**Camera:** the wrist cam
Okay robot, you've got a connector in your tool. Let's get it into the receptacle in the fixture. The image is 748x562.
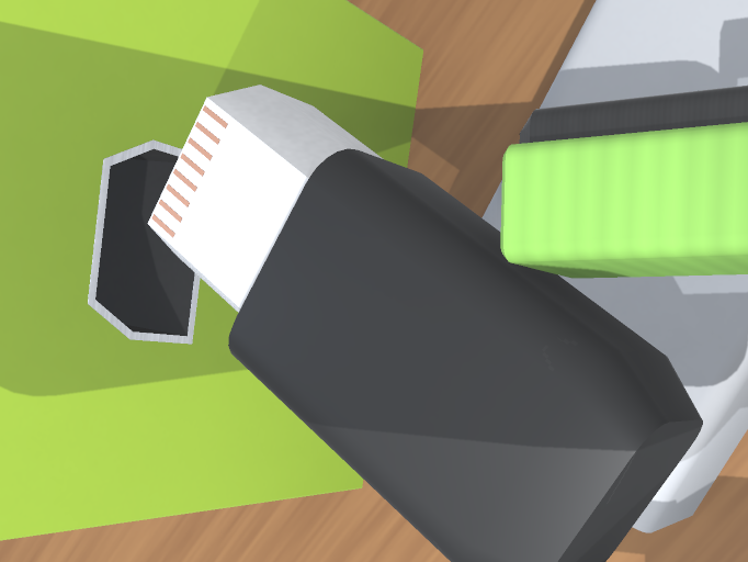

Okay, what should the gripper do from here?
Swing the connector's tail end 26.4° up in the image and 4.7° away from the camera, pivoting on its tip. Move the connector 8.0 mm down in the image and 3.9 mm away from the camera. Then push it straight in.
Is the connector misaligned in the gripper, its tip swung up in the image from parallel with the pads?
Yes
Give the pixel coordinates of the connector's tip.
(225, 174)
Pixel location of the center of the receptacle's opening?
(152, 242)
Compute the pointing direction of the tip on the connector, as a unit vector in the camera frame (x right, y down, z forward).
[-0.71, -0.60, 0.36]
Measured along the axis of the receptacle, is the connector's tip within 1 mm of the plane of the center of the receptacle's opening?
No
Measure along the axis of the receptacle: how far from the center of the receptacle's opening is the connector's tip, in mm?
13.7 mm
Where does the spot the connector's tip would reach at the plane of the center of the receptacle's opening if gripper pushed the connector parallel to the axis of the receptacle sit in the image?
(127, 165)
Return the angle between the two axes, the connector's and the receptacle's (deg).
26.7°
